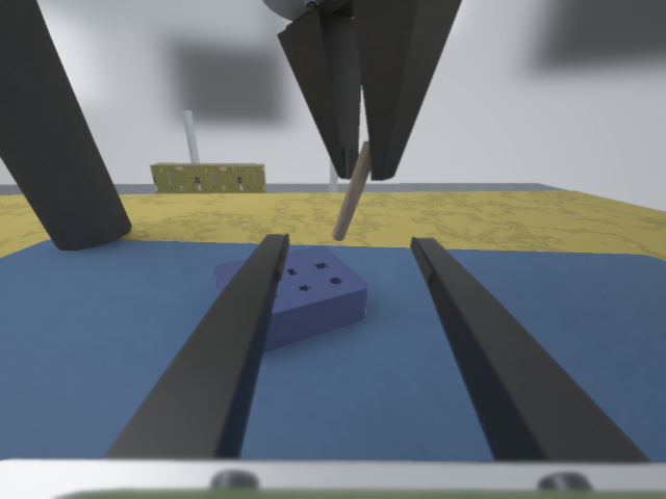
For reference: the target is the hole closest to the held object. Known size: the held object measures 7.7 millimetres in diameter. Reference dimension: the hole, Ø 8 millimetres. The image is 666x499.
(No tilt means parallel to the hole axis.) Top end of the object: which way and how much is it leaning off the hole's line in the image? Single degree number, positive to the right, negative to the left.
14°
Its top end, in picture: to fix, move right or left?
left
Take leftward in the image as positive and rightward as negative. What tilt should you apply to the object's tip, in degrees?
-14°
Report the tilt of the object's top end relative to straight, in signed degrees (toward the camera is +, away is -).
+17°
